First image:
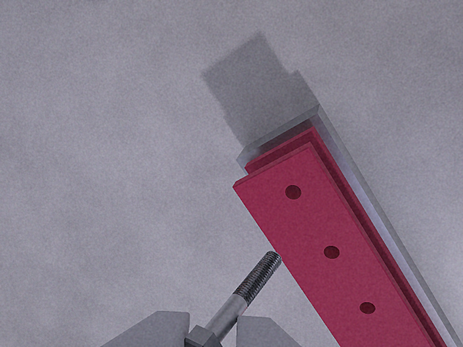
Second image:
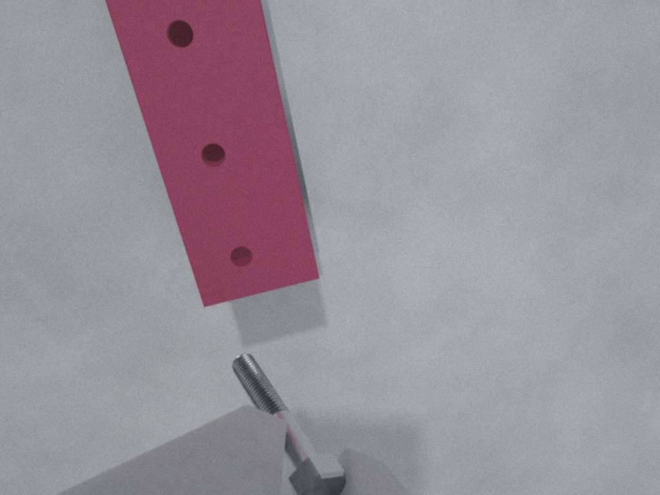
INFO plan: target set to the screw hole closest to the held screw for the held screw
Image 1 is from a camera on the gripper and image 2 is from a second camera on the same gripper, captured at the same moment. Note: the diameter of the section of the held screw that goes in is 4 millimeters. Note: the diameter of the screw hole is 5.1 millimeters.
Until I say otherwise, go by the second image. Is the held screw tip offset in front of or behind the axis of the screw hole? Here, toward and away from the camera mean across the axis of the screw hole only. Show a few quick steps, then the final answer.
The second image: tip at (242, 363), screw hole at (241, 256)
The first image: tip at (274, 257), screw hole at (293, 192)
Let g be the gap along the axis, d the offset away from the second image's camera, and s the offset to the right in the second image
s ≈ -1.2 mm
In the second image it looks 17.6 mm out along the axis: 0.39 g + 0.92 d + 0.01 s = 17.6
In the first image it looks 15.1 mm out along the axis: 0.44 g - 0.75 d + 0.5 s = 15.1
Solving: g = 39.7 mm, d = 2.3 mm
Answer: behind
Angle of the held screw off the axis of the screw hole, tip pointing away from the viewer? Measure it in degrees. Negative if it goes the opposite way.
-3
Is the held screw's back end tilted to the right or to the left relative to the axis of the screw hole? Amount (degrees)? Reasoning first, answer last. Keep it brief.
Tip at (242, 363)
20 mm back along its center line: (293, 444)
If it were straight, that would be at (248, 450)
The difference has a component of 46.5 px to the right
At about 7.59 px/mm, that's 46.5 / 7.59 = 6.1 mm
Its back end leans asin(6.1 / 20) = 18° that way, so its tip points to the left
Answer: 18° right
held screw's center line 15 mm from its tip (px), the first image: (239, 301)
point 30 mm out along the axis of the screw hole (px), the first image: (279, 243)
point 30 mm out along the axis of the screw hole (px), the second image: (246, 320)
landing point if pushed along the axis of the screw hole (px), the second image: (236, 265)
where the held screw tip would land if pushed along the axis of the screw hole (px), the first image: (294, 185)
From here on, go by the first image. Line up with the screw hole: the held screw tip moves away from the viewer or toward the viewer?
away
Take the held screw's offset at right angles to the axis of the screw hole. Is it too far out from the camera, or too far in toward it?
Too far in toward the camera, 2.5 mm.
